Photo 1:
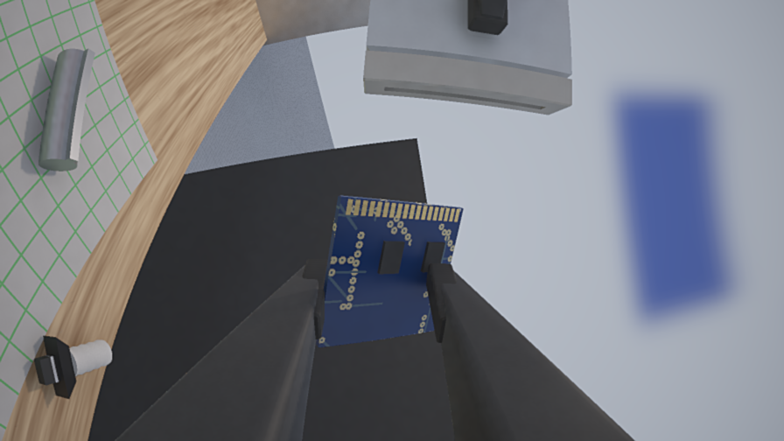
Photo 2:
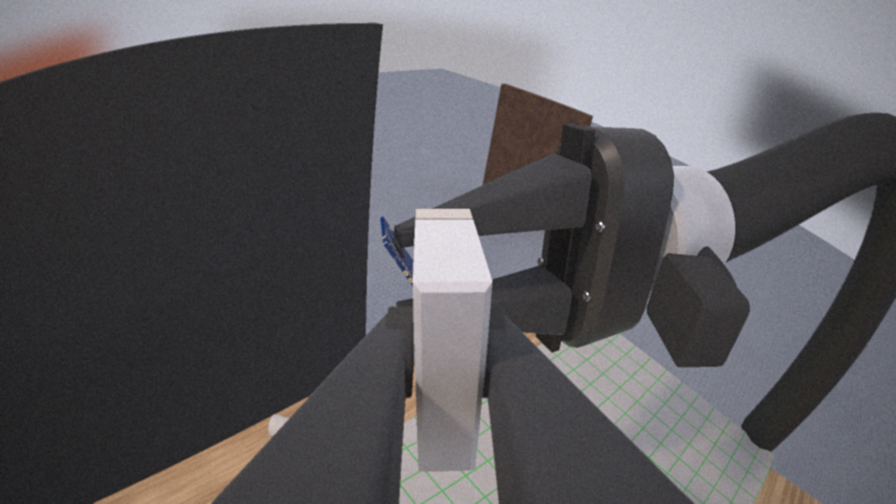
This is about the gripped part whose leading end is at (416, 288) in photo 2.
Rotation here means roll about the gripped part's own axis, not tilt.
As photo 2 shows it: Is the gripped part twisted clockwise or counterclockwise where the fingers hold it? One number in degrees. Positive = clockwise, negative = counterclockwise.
-31
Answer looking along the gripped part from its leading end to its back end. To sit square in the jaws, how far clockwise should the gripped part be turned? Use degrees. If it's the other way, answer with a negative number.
31
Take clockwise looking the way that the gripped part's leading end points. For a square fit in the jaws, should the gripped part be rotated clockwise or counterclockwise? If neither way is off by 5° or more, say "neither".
counterclockwise
